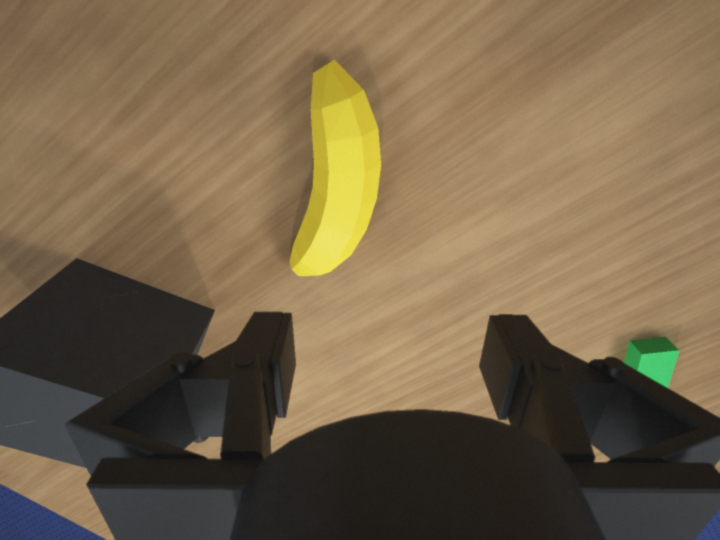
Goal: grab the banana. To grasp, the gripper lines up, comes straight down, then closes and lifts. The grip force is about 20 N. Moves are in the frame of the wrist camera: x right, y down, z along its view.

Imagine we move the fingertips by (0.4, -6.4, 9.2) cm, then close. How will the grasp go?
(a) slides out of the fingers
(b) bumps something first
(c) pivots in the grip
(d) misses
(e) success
b
